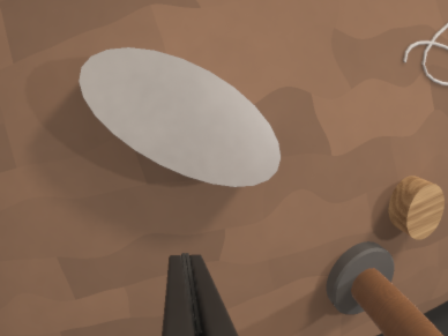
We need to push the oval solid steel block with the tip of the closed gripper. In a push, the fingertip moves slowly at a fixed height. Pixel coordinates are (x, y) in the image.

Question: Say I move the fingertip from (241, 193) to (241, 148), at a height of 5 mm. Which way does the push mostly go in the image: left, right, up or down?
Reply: up

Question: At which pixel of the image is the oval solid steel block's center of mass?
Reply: (182, 116)

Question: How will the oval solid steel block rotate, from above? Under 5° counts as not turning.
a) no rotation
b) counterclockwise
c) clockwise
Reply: b
